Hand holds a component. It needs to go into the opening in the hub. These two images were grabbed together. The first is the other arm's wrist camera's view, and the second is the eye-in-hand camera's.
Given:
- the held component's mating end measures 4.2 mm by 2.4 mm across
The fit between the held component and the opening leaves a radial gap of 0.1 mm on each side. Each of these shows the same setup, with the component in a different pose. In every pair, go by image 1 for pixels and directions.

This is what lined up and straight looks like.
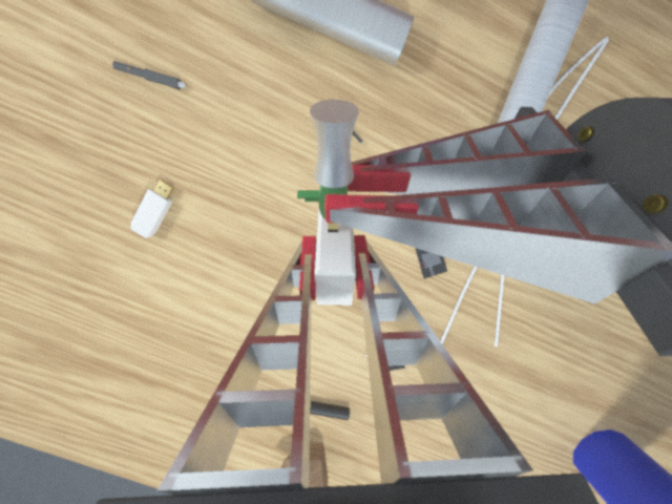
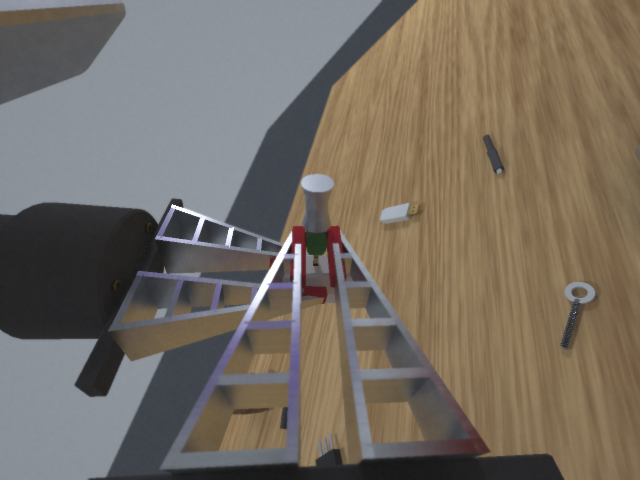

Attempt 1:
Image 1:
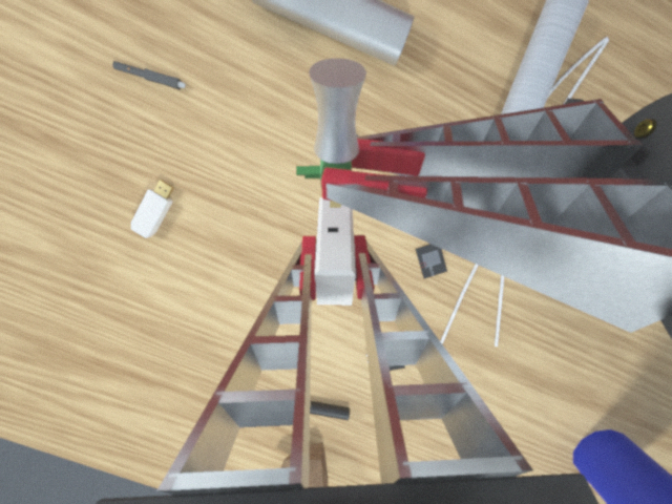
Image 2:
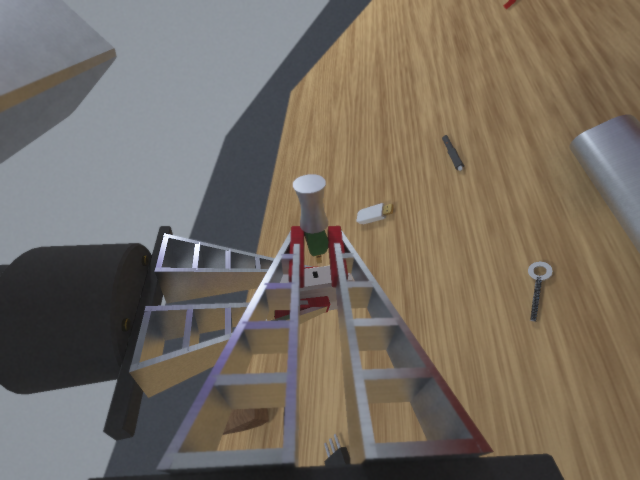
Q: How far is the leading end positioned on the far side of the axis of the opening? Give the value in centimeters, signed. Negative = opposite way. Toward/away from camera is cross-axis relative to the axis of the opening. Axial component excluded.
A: 0.13
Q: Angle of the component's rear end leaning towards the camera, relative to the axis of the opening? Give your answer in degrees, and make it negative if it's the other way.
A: 6.0
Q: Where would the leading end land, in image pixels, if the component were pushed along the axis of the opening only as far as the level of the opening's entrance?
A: [335, 227]
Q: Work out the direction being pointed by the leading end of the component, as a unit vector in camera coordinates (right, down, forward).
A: [-0.01, 0.51, 0.86]

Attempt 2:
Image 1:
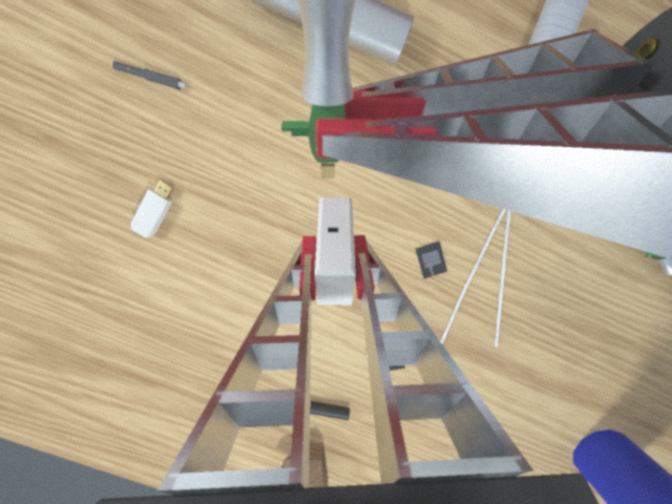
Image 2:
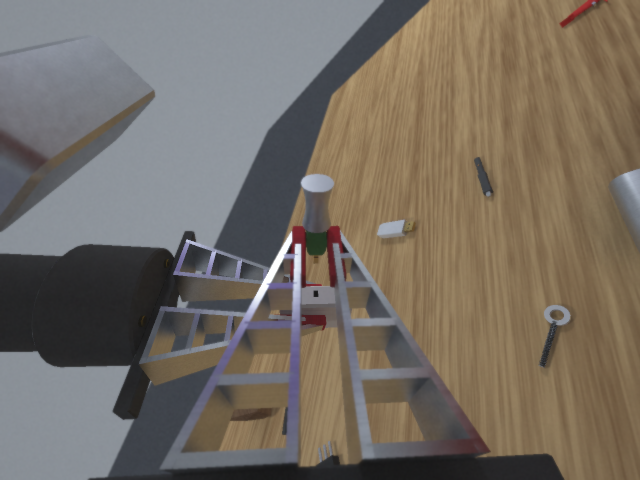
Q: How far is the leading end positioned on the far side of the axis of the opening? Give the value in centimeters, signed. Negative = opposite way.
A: -0.04
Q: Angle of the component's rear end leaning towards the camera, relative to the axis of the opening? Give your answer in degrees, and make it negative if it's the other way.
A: 0.0
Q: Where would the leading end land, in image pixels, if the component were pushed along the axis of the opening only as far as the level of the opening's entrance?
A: [328, 230]
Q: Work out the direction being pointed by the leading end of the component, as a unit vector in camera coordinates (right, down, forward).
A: [-0.02, 0.60, 0.80]

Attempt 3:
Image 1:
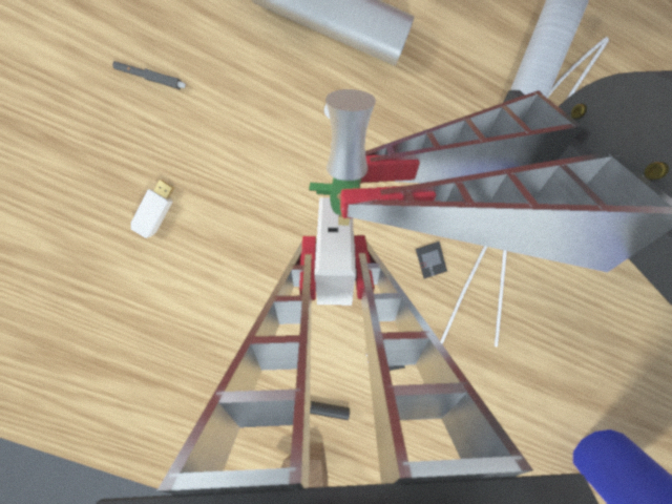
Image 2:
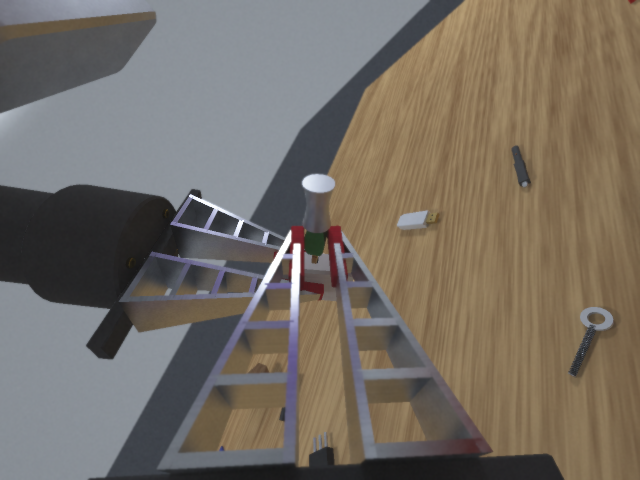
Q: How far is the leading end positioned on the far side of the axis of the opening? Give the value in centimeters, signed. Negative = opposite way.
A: -0.01
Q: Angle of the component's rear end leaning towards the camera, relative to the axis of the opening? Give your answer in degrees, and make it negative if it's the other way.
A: -1.2
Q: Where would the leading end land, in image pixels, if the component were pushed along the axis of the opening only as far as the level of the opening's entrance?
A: [343, 230]
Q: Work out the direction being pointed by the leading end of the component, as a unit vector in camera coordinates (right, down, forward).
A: [-0.02, 0.62, 0.79]
